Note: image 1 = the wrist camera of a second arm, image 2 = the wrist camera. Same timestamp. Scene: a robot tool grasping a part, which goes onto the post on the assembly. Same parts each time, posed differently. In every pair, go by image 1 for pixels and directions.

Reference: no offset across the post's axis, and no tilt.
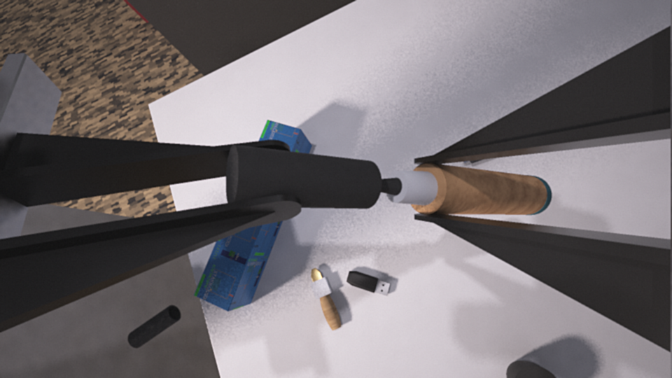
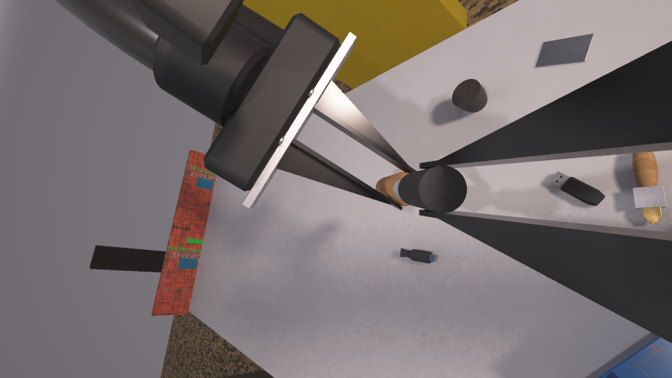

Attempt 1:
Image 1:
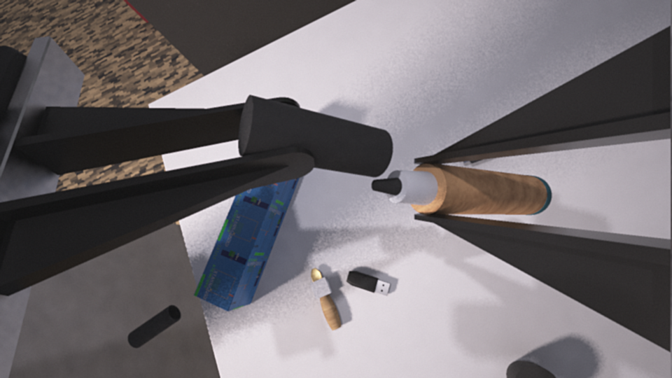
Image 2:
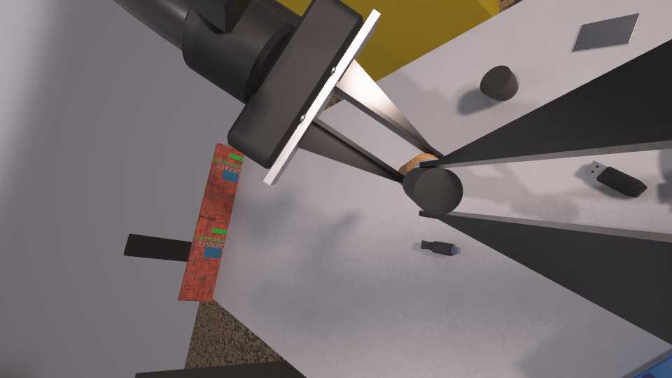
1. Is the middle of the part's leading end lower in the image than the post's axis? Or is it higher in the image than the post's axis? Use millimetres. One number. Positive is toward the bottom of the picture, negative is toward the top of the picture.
-12
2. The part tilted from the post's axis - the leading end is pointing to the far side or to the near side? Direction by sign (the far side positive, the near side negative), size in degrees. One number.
-2
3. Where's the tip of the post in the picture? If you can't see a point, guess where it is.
(374, 185)
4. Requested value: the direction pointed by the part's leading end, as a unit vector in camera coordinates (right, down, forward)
[0.87, 0.11, 0.48]

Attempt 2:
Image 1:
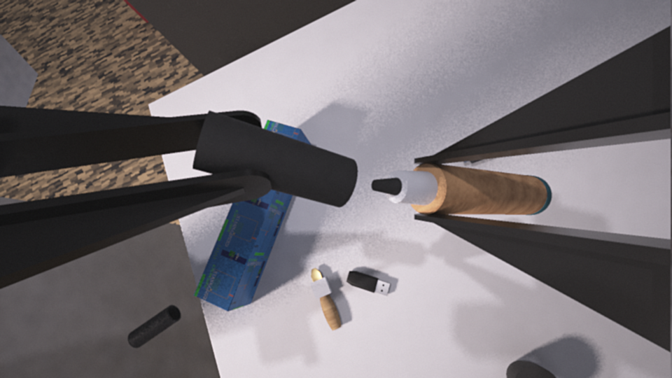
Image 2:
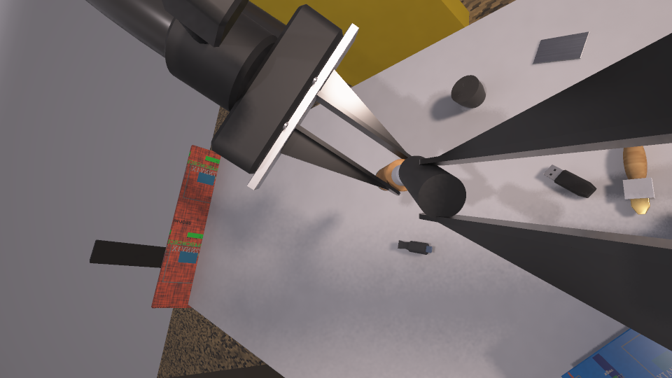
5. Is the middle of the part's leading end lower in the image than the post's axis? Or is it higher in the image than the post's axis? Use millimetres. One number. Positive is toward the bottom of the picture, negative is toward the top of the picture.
0
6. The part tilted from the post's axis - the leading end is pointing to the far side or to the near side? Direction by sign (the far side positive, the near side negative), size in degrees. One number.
-8
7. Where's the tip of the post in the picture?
(374, 185)
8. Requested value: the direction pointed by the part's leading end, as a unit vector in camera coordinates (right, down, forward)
[0.89, 0.26, 0.37]
